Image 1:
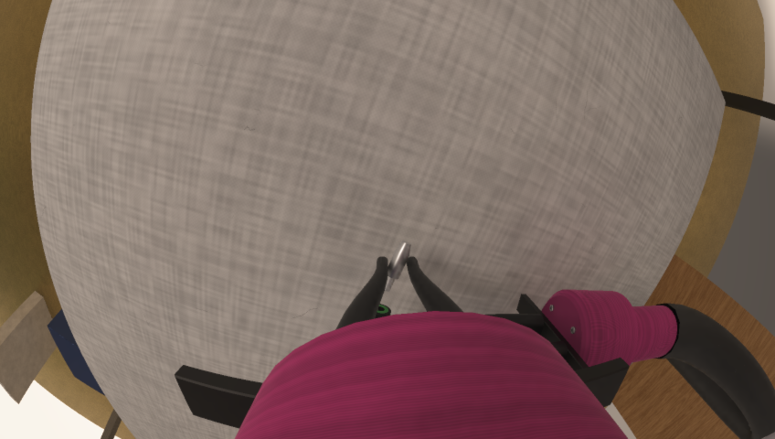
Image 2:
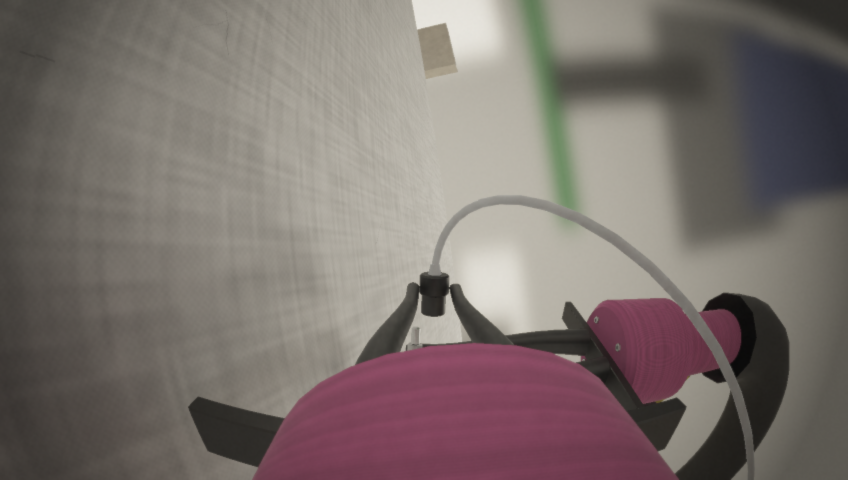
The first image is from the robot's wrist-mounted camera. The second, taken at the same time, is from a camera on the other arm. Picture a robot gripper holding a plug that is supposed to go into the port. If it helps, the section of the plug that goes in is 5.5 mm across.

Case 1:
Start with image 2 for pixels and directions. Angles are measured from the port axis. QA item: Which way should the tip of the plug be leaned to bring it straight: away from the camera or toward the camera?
The tip should be leaned 11° toward the camera.
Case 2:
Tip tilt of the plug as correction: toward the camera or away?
As correction, the tip should be tilted 11° toward the camera.
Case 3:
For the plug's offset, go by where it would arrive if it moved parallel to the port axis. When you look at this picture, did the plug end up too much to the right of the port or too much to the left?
left
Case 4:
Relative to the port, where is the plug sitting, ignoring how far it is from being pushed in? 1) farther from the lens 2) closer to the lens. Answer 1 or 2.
2
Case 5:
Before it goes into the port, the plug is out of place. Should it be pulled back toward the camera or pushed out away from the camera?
Pushed out
